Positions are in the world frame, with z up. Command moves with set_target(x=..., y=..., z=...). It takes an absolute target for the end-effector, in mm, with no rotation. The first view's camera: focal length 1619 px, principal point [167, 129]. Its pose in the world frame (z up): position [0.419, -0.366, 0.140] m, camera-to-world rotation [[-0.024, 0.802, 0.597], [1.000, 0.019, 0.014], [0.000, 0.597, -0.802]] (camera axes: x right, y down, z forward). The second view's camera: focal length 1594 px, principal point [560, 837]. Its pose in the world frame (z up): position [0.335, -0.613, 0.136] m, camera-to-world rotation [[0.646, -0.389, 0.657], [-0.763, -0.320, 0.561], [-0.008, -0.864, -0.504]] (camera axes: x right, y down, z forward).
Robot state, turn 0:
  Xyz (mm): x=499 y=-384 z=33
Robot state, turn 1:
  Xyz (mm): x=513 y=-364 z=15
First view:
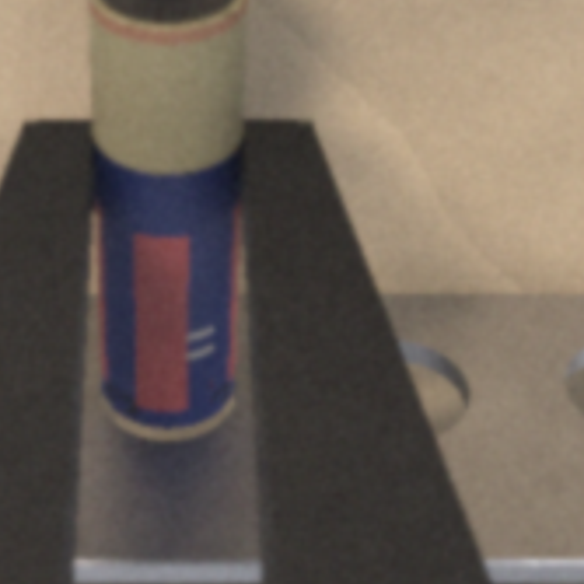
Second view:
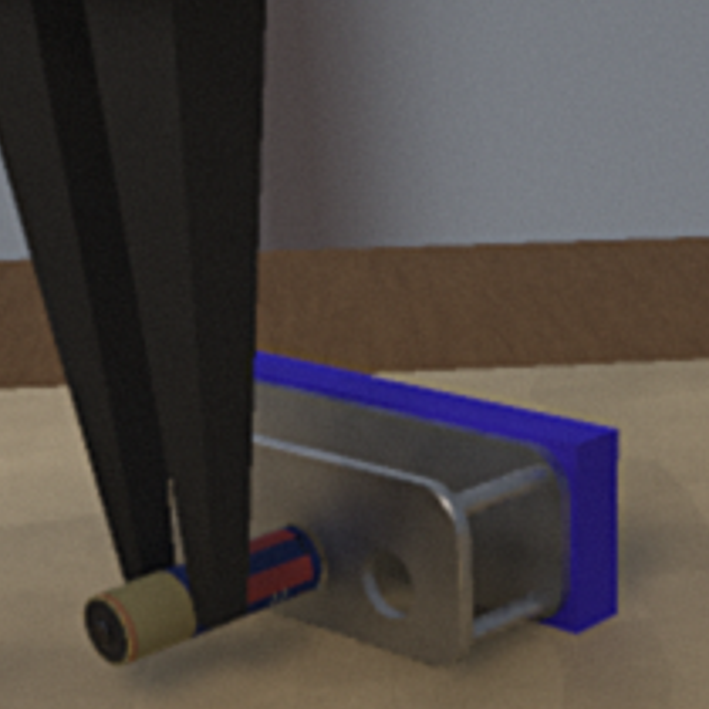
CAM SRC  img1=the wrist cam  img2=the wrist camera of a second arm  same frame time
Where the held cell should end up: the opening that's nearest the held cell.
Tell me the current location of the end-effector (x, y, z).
x=513 y=-364 z=15
